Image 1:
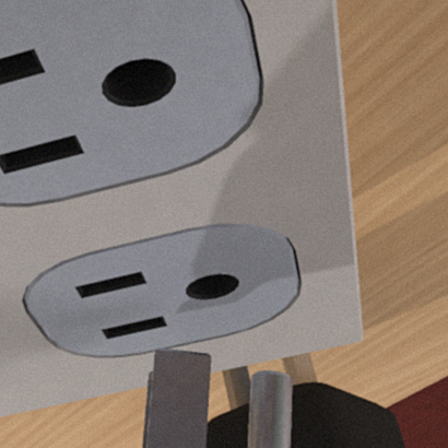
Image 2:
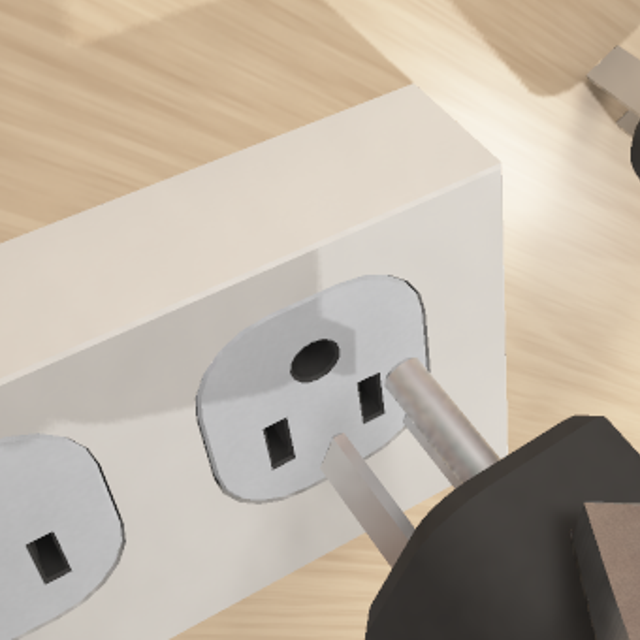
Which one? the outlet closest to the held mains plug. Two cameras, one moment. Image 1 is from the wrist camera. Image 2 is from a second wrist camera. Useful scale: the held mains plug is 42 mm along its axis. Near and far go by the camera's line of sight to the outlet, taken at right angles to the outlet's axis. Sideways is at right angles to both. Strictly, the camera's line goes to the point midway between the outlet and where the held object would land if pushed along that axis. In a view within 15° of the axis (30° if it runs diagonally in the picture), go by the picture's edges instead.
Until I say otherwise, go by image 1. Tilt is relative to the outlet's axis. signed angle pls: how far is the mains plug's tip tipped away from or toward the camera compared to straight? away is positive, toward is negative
-9°
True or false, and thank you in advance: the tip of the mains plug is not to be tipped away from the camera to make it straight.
False
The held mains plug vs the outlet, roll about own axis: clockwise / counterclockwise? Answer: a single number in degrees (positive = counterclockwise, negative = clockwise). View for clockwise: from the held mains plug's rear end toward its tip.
-15
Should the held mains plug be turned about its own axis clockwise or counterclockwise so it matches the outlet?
counterclockwise
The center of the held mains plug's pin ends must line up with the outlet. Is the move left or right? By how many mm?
left, 5.0 mm
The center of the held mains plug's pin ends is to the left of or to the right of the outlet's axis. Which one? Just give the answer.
right
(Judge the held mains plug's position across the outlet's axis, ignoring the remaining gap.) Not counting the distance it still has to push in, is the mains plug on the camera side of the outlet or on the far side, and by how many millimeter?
On the far side, 4.0 mm.
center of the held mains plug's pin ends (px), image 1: (221, 368)
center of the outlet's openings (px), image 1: (164, 298)
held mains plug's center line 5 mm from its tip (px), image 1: (219, 410)
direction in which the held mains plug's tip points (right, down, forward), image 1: [0.13, -0.92, 0.37]
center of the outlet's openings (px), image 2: (321, 393)
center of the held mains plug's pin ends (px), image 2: (384, 399)
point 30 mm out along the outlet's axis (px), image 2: (454, 594)
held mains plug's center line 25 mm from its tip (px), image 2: (530, 586)
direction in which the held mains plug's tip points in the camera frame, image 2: [-0.59, -0.64, 0.48]
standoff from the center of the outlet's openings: 8.5 mm
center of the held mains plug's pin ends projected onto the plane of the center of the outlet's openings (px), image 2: (350, 352)
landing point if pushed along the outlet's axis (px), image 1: (207, 304)
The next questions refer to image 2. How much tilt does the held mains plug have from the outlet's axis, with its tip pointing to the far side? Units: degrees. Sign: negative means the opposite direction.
-17
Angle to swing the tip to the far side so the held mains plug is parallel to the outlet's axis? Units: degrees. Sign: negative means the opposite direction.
17
